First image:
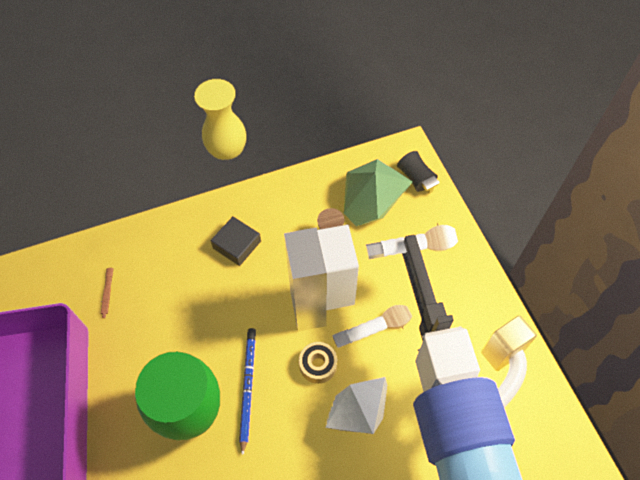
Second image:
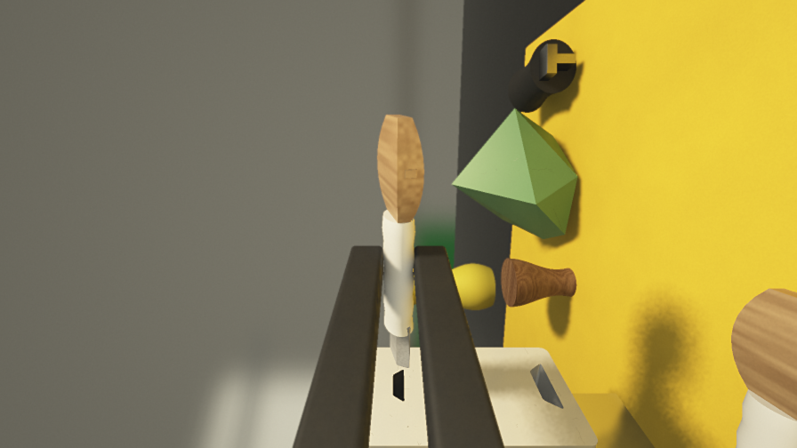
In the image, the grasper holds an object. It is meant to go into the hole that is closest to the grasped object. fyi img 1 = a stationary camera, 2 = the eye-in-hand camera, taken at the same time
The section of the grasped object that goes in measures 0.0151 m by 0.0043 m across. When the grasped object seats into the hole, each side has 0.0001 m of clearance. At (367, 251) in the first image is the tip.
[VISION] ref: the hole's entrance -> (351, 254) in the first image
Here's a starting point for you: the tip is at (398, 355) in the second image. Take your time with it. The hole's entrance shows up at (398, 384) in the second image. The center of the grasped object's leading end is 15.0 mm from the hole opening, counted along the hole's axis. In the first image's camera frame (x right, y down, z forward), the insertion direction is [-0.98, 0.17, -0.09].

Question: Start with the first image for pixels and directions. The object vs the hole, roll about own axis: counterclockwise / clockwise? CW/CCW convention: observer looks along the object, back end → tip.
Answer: Counterclockwise

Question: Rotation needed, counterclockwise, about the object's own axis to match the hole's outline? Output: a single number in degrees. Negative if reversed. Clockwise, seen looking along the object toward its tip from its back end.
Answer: -16.1

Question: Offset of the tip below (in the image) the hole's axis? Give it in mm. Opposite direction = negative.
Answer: 0

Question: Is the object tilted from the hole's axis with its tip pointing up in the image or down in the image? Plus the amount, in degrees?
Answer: 0.0°

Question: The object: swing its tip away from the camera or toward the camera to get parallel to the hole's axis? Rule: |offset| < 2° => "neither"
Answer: neither

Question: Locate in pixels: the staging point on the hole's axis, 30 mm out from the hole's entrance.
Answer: (382, 248)

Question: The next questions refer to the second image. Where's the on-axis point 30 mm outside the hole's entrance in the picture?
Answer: (398, 322)

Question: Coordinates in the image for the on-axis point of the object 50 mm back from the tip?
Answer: (398, 234)

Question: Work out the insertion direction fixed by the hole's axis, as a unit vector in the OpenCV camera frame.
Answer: [0.00, 0.93, 0.37]

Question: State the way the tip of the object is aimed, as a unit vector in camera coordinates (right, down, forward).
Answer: [0.00, 0.93, 0.37]

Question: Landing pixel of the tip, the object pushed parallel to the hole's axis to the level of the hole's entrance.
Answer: (398, 384)

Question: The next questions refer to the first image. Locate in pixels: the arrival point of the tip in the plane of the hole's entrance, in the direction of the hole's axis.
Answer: (351, 254)
